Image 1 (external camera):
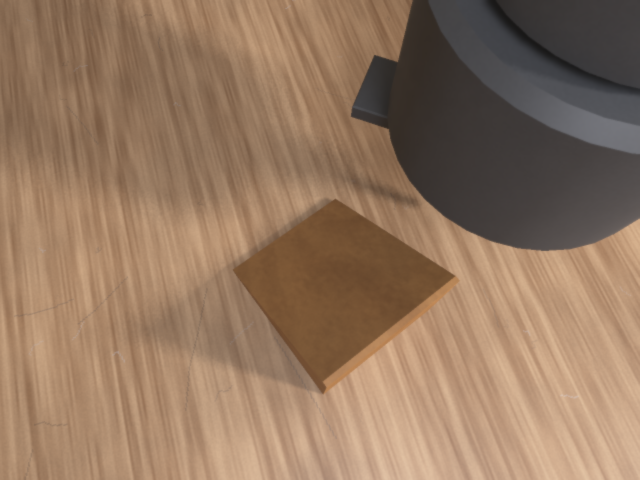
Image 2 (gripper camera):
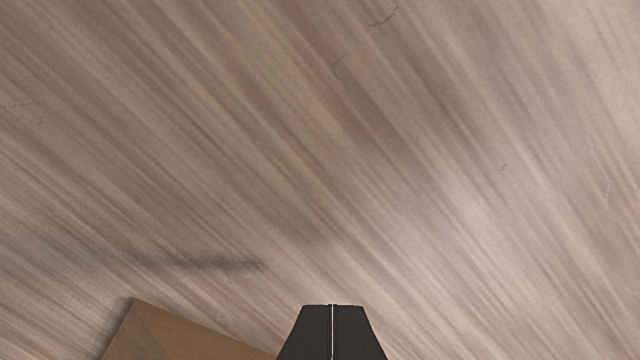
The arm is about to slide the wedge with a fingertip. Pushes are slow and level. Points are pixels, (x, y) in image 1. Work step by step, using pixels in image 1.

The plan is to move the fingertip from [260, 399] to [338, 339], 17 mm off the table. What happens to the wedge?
Center of mass: [345, 299]
Looking along the push, its line passes 10 mm right of the center of mass.
Pushing on the right turns it counterclockwise.
Answer: It slides, and turns counterclockwise by about 25° (seen from above).
